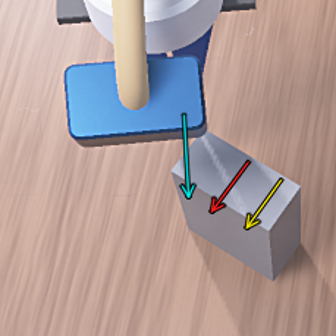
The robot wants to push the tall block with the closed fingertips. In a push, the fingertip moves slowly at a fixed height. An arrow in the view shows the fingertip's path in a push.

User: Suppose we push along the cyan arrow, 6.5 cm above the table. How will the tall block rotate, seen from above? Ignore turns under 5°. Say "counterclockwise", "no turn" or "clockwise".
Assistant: counterclockwise
